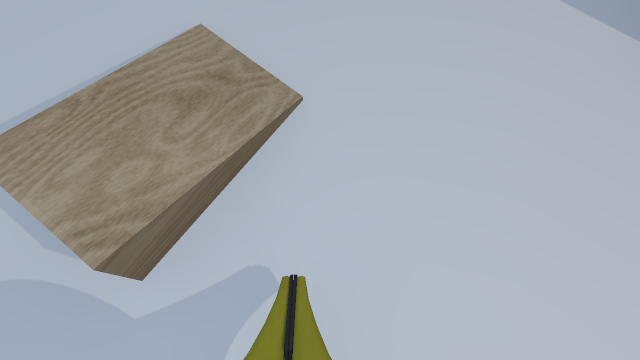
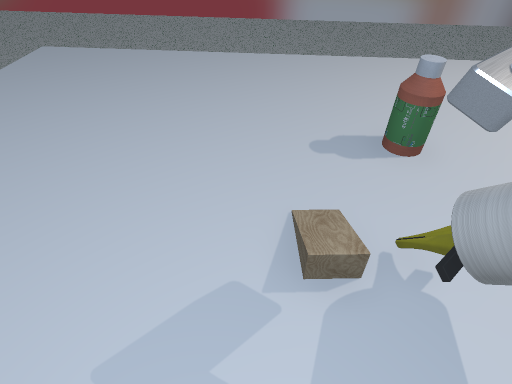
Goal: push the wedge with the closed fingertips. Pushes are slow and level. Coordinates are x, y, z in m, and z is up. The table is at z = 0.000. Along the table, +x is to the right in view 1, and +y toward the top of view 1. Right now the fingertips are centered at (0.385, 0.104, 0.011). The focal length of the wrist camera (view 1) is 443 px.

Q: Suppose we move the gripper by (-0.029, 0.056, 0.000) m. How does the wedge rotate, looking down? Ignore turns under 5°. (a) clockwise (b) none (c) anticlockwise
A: c

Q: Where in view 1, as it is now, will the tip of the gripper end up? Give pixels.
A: (211, 113)

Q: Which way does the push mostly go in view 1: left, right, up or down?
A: up
